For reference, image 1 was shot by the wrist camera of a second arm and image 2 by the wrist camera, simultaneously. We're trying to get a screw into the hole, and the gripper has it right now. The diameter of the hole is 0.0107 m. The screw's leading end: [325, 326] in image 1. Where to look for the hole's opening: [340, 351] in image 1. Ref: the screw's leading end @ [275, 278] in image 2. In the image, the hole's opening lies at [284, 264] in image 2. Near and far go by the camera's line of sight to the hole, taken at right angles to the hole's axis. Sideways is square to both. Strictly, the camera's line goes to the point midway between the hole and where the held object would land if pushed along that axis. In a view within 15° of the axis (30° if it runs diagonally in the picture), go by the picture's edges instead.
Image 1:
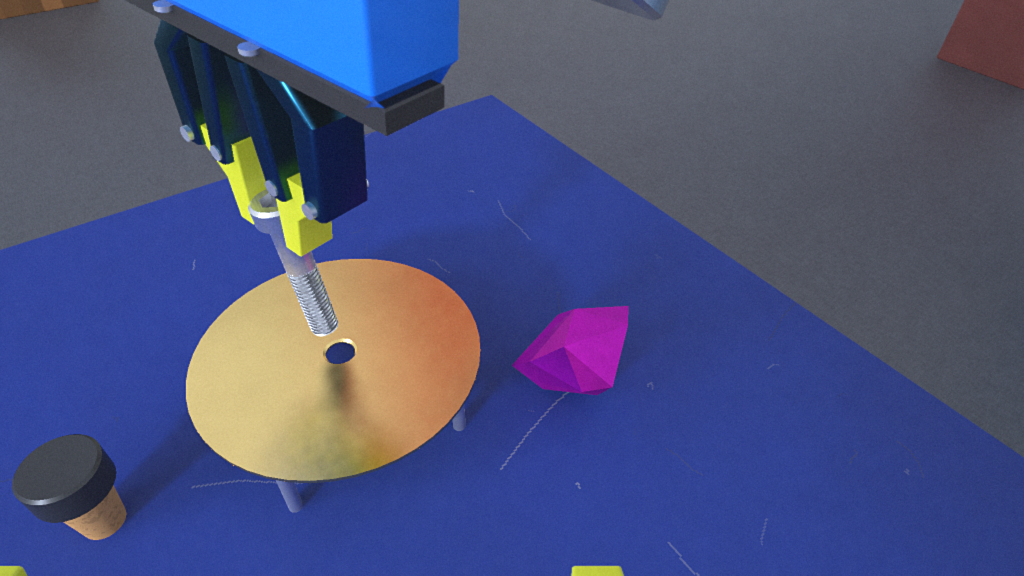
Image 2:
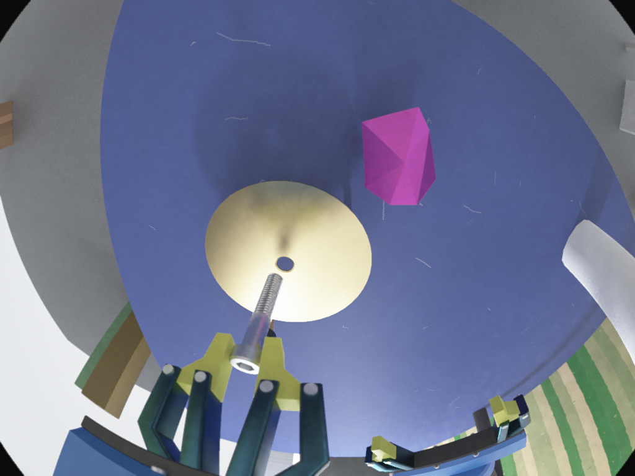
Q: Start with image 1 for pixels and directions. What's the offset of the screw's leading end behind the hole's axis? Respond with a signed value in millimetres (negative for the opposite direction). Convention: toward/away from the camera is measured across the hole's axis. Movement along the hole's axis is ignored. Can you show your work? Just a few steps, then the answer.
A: Image 1: leading end at [325, 326], hole at [340, 351]
Image 2: leading end at [275, 278], hole at [284, 264]
Let g be the gap along the axis, d the offset away from image 1's camera, and s the offset to the right in image 1
s ≈ -2.8 mm
In image 1 it looks 9.8 mm out along the axis: 0.68 g + 0.73 d + 0.01 s = 9.8
In image 2 it looks -3.0 mm across the axis (right is positive): -0.97 d + 0.23 s = -3.0
Solving: g = 11.8 mm, d = 2.4 mm
Answer: 2.4

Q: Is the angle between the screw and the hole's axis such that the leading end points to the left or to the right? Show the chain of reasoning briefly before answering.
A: Leading end at [325, 326]
50 mm back along its center line: [279, 215]
If it were straight, that would be at [295, 214]
The difference has a component of 15.0 px to the left
At about 3.45 px/mm, that's 15.0 / 3.45 = 4.3 mm
Its rear end leans asin(4.3 / 50) = 5° that way, so its leading end points to the right
Answer: right
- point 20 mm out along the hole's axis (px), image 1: [330, 313]
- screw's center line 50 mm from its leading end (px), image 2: [249, 355]
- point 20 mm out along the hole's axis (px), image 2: [279, 286]
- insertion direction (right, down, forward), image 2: [0.04, -0.51, 0.86]
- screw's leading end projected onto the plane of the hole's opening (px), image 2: [279, 266]
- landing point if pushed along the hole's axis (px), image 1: [331, 348]

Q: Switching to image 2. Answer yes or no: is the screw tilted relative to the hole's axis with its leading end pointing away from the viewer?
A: no
